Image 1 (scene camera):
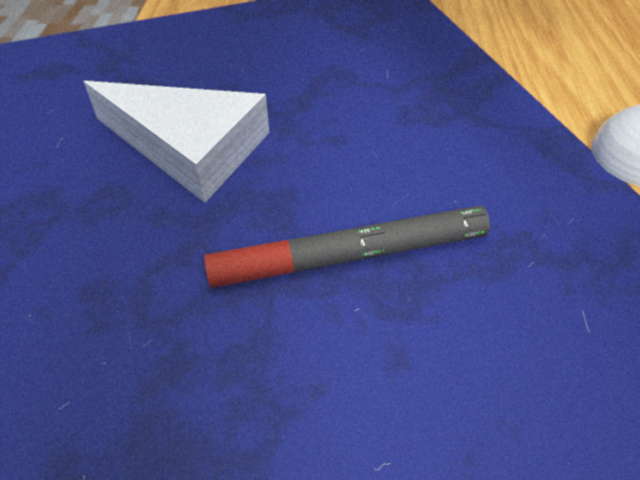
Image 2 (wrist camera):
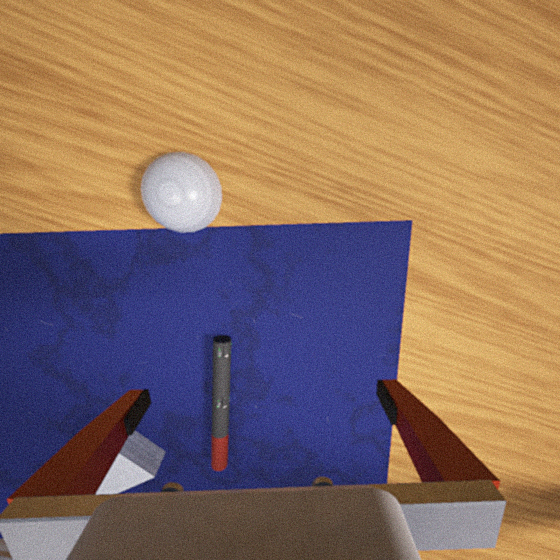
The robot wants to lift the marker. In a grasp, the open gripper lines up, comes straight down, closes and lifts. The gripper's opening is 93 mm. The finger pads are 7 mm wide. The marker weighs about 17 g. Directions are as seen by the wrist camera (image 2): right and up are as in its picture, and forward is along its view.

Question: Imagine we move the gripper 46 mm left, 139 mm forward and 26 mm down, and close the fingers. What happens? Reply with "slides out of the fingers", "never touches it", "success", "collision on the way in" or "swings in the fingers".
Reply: success

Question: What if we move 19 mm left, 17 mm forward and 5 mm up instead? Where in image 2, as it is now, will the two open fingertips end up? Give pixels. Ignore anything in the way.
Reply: [126, 371] and [323, 363]

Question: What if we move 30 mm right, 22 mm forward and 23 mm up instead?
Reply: [232, 330] and [422, 322]

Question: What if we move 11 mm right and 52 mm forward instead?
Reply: [209, 360] and [365, 353]

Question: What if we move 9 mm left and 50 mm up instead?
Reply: [129, 274] and [355, 264]

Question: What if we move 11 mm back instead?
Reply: [136, 407] and [386, 398]

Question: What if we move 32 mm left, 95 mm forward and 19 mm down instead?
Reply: [165, 369] and [290, 364]

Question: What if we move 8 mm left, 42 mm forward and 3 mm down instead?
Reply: [170, 371] and [336, 364]

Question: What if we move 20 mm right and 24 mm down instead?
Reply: [199, 452] and [424, 444]
